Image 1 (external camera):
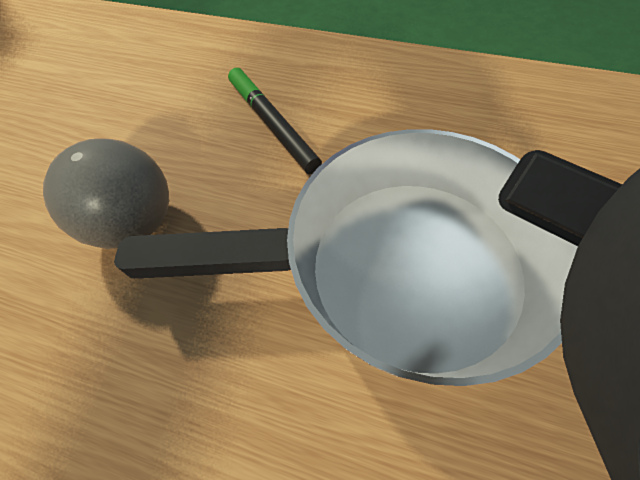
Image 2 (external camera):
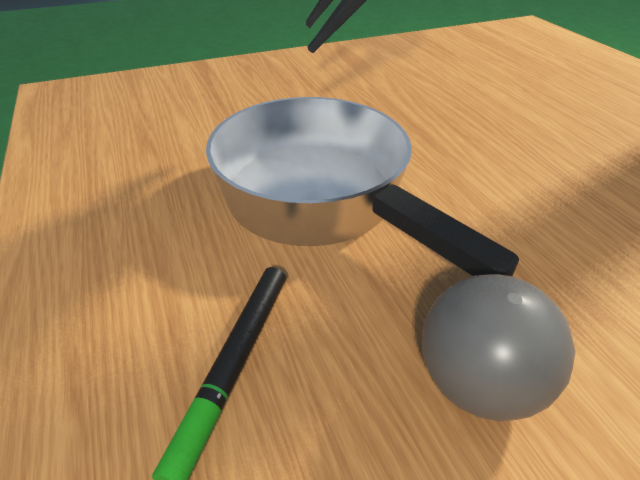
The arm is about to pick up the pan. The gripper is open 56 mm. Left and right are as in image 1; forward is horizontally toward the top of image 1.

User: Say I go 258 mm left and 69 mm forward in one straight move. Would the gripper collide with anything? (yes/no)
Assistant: no
